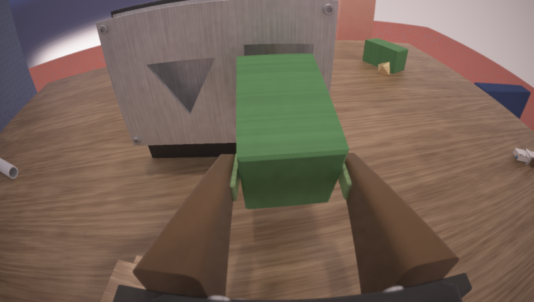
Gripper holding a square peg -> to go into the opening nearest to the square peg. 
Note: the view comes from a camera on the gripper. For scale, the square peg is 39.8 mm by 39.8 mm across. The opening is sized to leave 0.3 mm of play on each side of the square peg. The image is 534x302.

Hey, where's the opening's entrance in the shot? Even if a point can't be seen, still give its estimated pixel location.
[278, 75]

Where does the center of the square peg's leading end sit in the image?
[274, 82]

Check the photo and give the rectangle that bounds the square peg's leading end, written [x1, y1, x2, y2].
[239, 54, 309, 108]

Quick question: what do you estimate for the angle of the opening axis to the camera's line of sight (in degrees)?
23.1°

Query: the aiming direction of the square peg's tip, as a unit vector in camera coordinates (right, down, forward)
[-0.08, -0.78, 0.62]

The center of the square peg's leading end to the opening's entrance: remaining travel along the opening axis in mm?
11.1 mm

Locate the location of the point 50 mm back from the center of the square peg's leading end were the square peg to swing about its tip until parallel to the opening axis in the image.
[279, 133]

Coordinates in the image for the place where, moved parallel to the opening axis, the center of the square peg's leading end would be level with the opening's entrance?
[273, 75]

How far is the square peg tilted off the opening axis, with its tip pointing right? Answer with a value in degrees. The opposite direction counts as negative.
-2.4

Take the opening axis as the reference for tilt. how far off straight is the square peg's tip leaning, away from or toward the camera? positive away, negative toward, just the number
-12.6°

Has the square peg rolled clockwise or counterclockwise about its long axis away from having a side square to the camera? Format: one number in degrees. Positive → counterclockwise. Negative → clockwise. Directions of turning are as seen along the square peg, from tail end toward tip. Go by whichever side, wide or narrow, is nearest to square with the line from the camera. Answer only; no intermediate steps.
-8.4

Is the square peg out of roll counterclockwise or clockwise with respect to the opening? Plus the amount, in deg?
0.0°

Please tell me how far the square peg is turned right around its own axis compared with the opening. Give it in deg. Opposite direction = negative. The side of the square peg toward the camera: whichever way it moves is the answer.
0.0
